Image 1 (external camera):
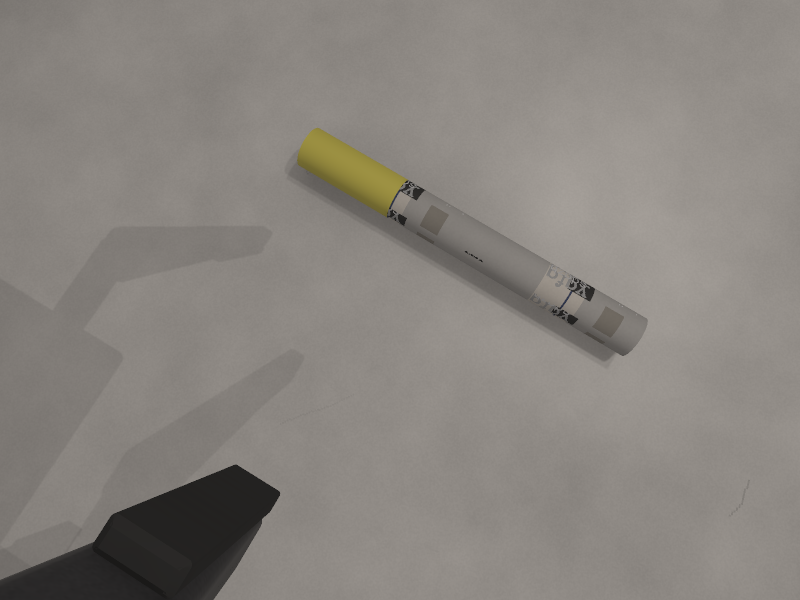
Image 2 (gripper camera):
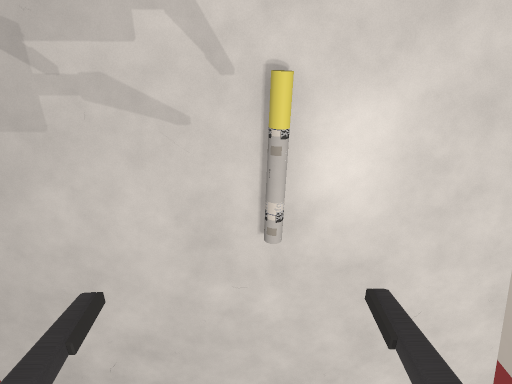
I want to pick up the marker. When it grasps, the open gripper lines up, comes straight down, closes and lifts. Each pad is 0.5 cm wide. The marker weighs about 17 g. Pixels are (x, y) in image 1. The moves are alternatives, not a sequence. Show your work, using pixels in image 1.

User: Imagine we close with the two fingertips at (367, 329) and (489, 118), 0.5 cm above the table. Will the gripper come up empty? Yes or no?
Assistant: Way in: clear.
The fingers overlap it by 1.1 cm from their tips.
Width at the pads: 1.5 cm
Once gripped, the pads press on it head-on.
Weight: about 17 g
Center of mass: (465, 238), 1.5 cm horizontally from the middle of where it's gripped
The pads can hold that.
Answer: No

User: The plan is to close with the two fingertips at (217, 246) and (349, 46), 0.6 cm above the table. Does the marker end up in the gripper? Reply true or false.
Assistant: Way in: clear.
Between the pads: nothing. They close 0.7 cm to the side of it.
Answer: false

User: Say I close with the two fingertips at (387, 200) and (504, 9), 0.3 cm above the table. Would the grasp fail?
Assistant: Way in: a finger hits the marker at (391, 190).
Answer: Yes.
